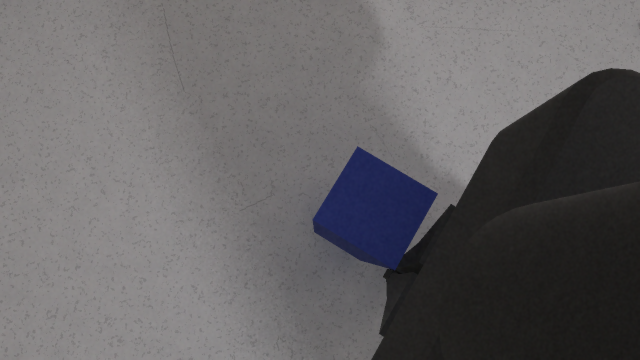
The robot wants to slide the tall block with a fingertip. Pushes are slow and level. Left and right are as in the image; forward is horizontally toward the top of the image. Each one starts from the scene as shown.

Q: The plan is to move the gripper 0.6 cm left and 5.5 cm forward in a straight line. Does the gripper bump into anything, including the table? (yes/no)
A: yes

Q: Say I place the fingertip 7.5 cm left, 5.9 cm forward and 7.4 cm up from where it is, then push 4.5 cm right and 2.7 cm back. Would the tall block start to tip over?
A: Yes

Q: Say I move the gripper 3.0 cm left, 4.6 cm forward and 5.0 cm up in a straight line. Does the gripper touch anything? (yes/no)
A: yes

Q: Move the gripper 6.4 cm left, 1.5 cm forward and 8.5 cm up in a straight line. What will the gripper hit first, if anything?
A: The tall block
